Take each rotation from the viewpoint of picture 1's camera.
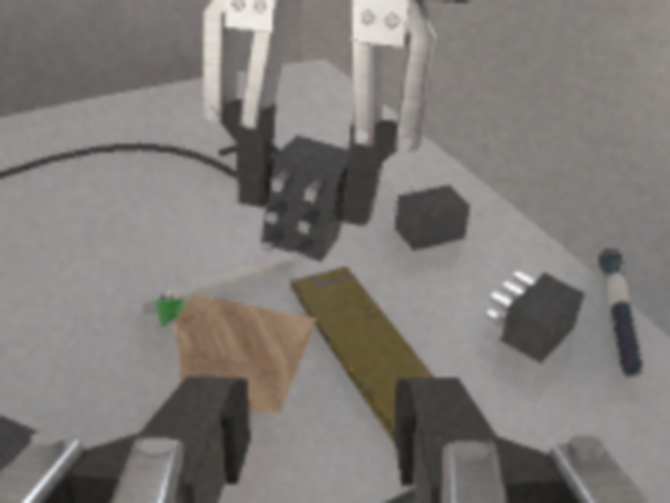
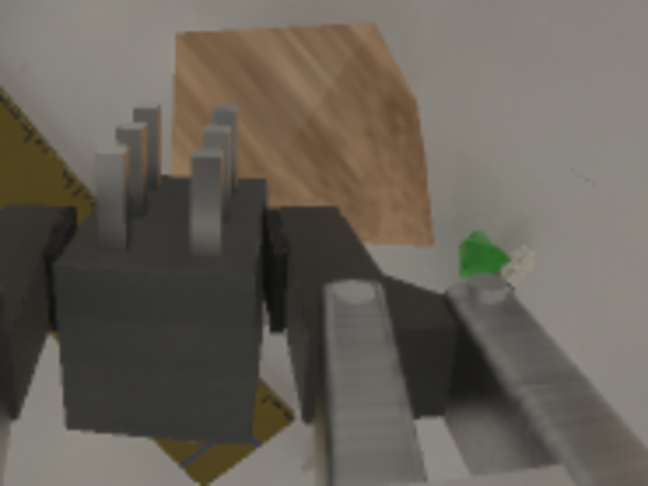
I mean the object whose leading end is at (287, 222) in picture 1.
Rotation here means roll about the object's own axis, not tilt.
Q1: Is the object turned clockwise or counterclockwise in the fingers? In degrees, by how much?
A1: Clockwise, 7 degrees
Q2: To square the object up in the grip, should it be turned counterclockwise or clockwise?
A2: Counterclockwise
